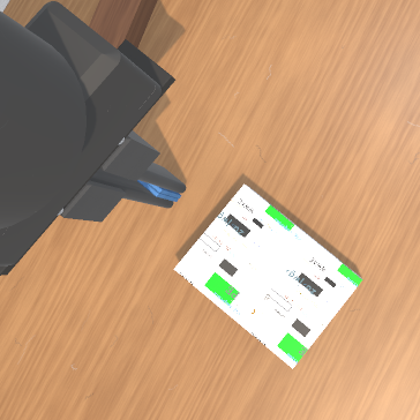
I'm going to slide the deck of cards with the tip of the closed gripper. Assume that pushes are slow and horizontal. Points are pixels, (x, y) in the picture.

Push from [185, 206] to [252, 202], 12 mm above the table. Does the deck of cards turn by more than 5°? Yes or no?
Yes
